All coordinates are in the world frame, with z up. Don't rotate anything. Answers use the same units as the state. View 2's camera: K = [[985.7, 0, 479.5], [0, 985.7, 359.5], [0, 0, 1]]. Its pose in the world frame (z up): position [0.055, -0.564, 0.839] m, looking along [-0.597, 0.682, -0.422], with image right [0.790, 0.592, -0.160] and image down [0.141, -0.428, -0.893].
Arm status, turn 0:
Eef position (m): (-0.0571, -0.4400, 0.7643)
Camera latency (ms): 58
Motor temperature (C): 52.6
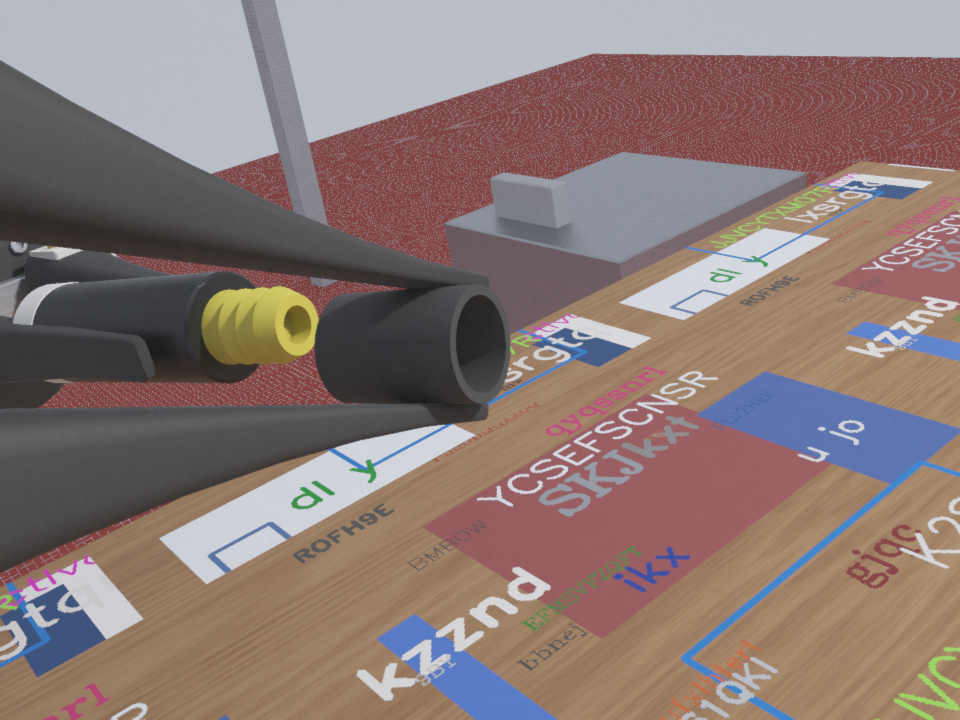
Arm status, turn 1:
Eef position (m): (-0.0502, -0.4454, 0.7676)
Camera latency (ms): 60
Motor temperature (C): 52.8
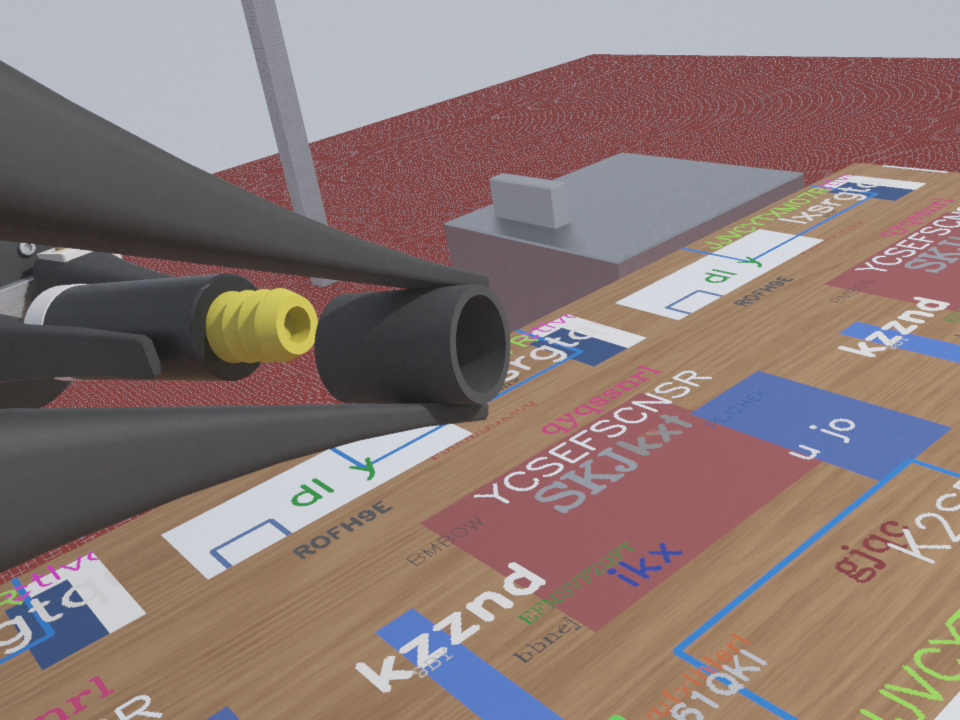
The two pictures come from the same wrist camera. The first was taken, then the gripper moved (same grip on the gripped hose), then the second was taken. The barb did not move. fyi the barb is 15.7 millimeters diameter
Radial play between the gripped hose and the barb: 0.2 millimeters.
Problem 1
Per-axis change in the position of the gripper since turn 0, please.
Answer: (0.0069, -0.0054, 0.0033)
